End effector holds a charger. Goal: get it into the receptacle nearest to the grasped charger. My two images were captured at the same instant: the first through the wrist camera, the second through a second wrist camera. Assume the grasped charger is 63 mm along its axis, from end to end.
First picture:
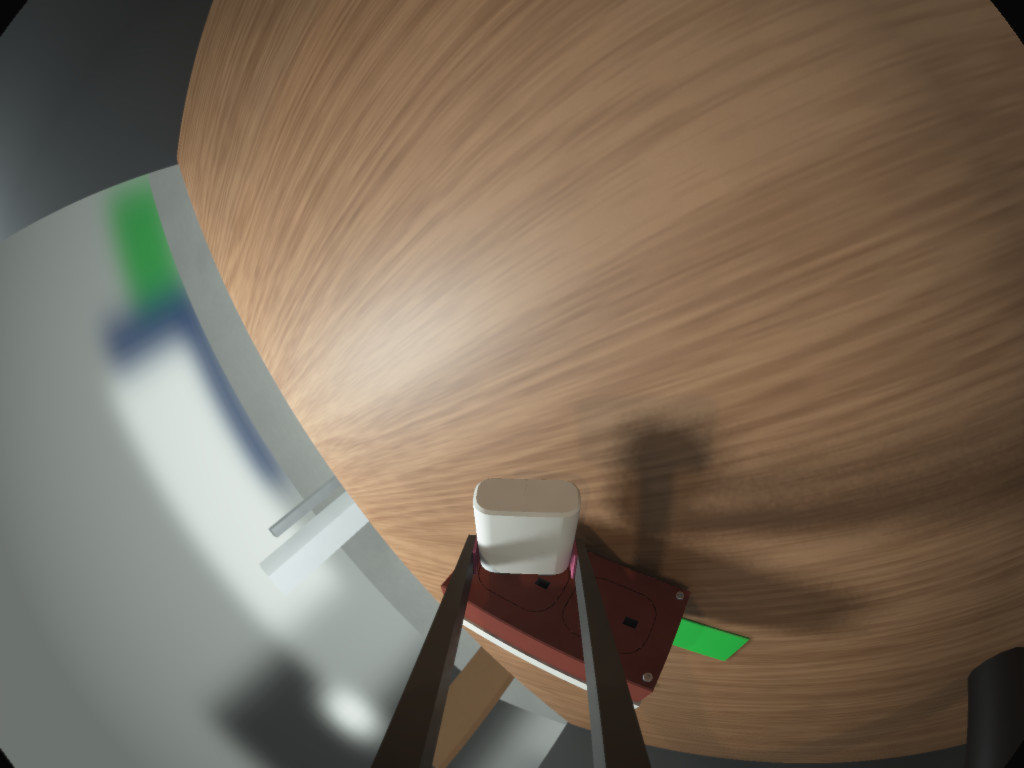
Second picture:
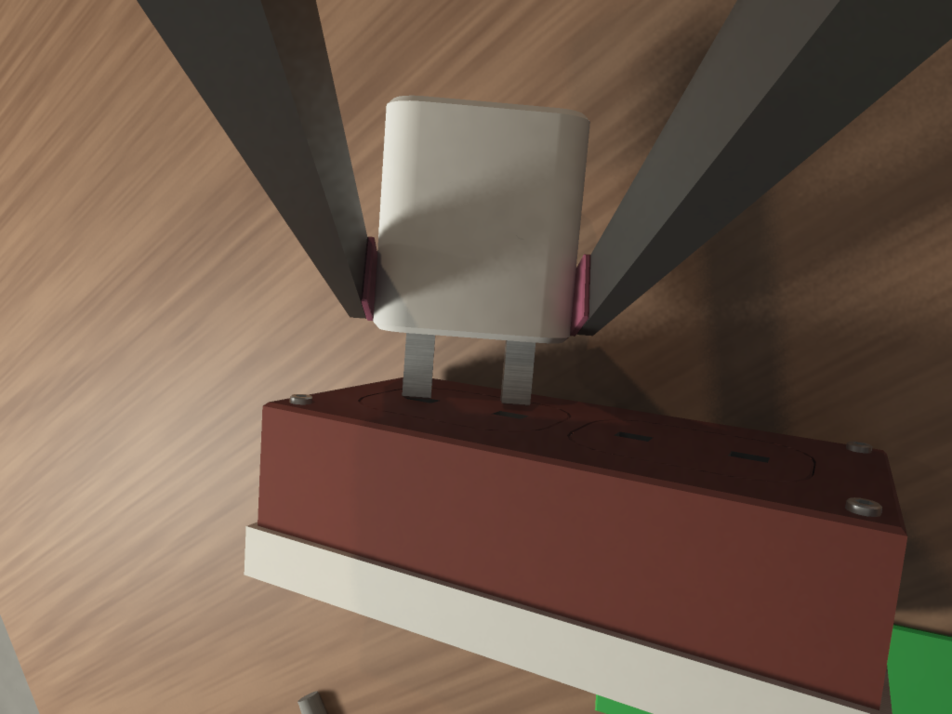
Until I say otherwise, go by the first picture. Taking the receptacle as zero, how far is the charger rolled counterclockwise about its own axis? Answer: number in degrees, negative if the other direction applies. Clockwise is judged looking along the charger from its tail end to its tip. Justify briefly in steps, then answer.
Across its tip, its midline runs from (496, 571) to (551, 573)
Matched to the receptacle, that would run from (501, 560) to (548, 584)
So it's rolled about 29° counterclockwise
Answer: 29
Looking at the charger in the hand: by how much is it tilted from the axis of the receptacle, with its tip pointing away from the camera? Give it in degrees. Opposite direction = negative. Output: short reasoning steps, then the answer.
Tip at (524, 572)
50 mm back along its center line: (526, 514)
If it were straight, that would be at (526, 514)
The difference has a component of 0.0 px away from the camera
At about 1.86 px/mm, that's 0.0 / 1.86 = 0.0 mm
Its tail end leans asin(0.0 / 50) = 0° that way
Answer: 0
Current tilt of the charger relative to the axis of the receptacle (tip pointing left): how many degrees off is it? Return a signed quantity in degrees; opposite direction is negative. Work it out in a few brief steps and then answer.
Tip at (524, 572)
50 mm back along its center line: (526, 514)
If it were straight, that would be at (526, 514)
The difference has a component of 0.0 px left
At about 2.4 px/mm, that's 0.0 / 2.4 = 0.0 mm
Its tail end leans asin(0.0 / 50) = 0° that way
Answer: 0
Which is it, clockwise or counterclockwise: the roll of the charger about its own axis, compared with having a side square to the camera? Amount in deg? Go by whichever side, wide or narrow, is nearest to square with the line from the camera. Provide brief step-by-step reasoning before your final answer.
Across its tip, its midline runs from (496, 571) to (551, 573)
Square to the camera, that would run from (496, 571) to (551, 573)
So it's rolled about 0°
Answer: 0°
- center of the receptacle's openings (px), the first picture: (524, 573)
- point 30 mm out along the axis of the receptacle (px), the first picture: (525, 542)
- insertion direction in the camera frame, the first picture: [0.01, 0.83, 0.56]
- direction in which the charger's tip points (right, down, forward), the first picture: [0.01, 0.83, 0.56]
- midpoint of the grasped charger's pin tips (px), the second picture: (465, 400)
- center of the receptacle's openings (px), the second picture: (465, 407)
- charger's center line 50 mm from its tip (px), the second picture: (483, 172)
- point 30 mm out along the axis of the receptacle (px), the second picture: (475, 272)
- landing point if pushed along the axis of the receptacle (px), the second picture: (465, 406)
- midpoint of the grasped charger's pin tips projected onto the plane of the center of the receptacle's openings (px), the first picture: (524, 573)
